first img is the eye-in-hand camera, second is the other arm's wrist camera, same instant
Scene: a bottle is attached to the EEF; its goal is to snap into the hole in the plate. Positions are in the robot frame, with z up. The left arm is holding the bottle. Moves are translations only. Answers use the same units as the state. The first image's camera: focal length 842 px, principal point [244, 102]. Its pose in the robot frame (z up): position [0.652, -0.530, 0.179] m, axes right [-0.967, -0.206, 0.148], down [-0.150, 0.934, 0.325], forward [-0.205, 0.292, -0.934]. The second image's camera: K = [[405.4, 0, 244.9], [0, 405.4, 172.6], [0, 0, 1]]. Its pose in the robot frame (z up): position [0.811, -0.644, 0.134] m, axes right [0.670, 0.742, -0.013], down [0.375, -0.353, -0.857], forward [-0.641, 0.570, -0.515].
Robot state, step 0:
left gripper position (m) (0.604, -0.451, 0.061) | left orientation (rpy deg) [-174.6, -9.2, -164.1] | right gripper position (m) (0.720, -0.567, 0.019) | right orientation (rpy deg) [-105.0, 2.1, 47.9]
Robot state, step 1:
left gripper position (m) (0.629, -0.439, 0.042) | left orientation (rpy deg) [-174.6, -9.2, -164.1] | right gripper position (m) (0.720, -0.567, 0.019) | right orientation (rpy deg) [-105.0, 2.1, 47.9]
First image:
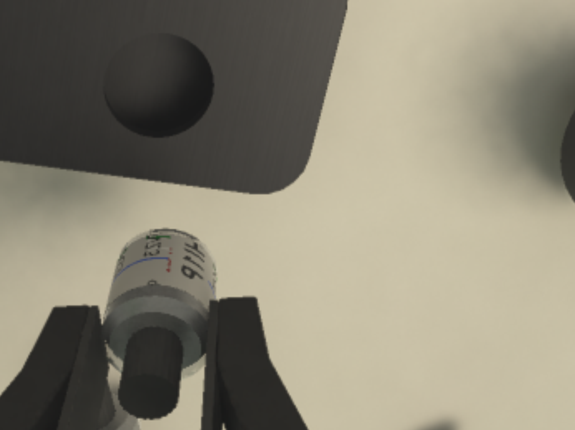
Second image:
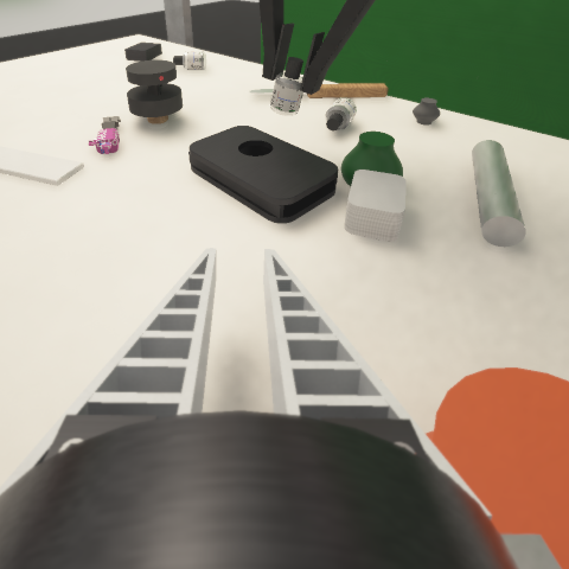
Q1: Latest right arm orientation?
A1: [-105.0, 2.1, 47.9]
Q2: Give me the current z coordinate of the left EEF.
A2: 0.042 m
